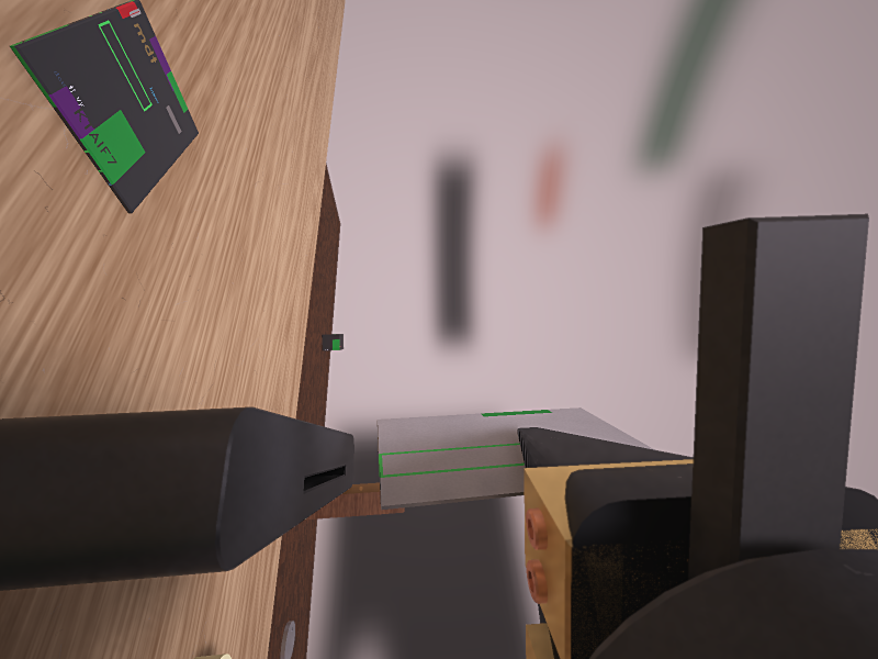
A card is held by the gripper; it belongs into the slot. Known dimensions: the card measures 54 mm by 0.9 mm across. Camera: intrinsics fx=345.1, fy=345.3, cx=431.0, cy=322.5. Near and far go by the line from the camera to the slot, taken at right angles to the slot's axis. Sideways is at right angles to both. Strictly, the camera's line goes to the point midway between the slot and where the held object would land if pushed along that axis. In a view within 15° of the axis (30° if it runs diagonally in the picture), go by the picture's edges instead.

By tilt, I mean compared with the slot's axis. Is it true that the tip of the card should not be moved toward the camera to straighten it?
Yes
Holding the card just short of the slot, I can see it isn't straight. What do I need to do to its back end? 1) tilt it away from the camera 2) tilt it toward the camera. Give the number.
2
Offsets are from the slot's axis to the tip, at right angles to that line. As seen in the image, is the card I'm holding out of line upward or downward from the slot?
upward
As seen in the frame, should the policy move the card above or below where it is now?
Below
